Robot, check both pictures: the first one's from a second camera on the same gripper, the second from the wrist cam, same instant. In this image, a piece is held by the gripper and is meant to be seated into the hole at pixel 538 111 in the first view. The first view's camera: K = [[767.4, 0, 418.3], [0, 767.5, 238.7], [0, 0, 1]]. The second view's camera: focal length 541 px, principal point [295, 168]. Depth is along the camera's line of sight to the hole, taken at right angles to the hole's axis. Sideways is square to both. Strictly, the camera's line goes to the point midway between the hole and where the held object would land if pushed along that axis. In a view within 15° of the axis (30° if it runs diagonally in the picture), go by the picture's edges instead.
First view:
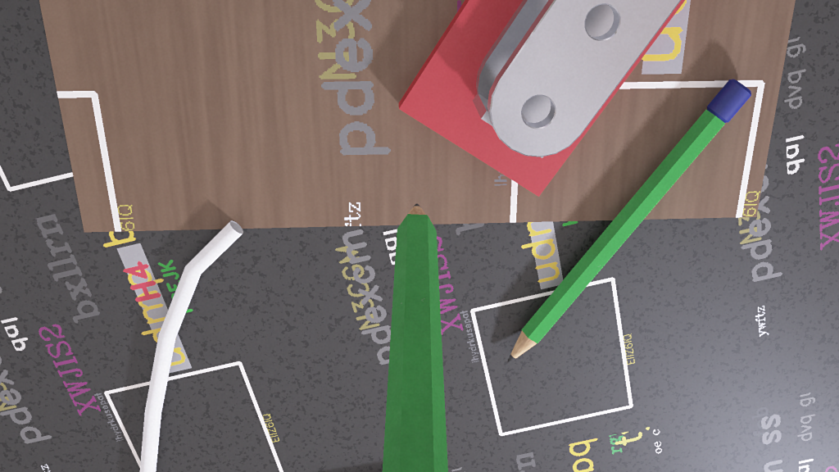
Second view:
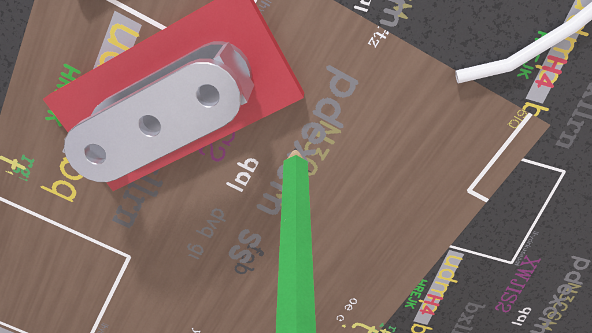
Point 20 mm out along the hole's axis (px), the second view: [197, 112]
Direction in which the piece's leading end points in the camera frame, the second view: [0.00, -0.43, 0.90]
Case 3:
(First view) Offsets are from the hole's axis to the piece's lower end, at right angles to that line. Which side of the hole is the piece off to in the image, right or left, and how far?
Left, 40.3 mm
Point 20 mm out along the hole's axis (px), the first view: [552, 129]
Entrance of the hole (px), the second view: [207, 95]
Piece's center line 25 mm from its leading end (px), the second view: [295, 180]
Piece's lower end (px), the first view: [416, 205]
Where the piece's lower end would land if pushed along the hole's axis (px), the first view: [411, 158]
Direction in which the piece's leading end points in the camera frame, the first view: [0.00, -0.43, 0.90]
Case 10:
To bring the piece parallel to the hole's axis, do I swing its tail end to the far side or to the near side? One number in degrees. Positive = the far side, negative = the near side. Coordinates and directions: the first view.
-1
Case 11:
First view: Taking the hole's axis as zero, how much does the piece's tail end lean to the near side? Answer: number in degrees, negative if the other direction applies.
-1
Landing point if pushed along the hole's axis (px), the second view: [300, 110]
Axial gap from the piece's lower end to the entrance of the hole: 39.7 mm
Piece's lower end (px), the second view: [295, 149]
